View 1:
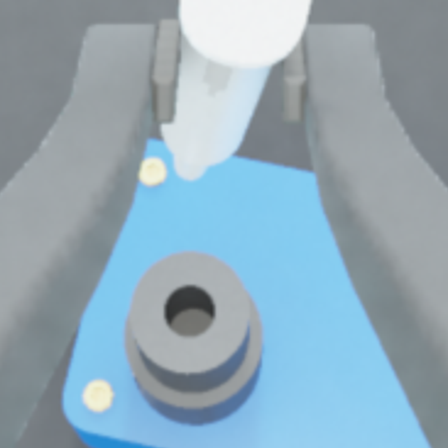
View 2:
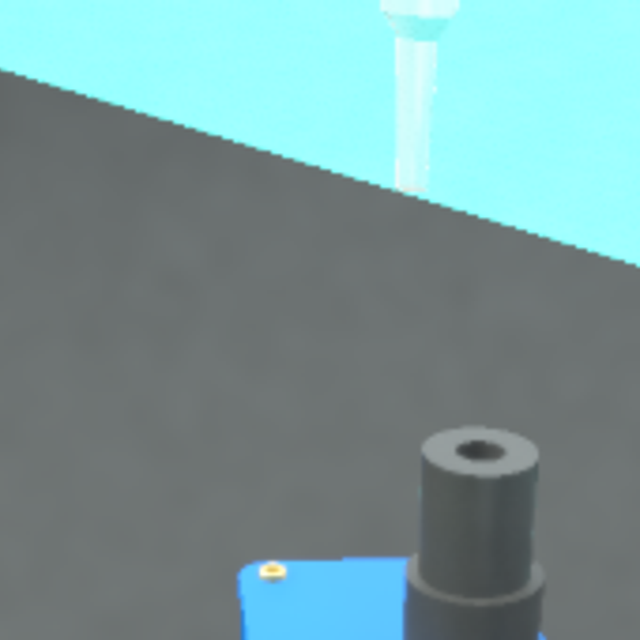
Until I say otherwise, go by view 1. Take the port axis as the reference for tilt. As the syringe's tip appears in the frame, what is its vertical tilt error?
Tip tilted up
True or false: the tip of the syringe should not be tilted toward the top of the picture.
True
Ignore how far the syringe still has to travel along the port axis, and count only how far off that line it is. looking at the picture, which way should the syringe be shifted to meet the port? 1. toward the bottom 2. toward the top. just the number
1
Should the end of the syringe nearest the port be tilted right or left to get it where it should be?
right
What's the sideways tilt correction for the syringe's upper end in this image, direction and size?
Left, 5.3°
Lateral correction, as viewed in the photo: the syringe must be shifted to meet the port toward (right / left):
Left
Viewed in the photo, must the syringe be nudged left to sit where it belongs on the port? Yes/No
Yes
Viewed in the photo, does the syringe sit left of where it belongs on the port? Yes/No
No
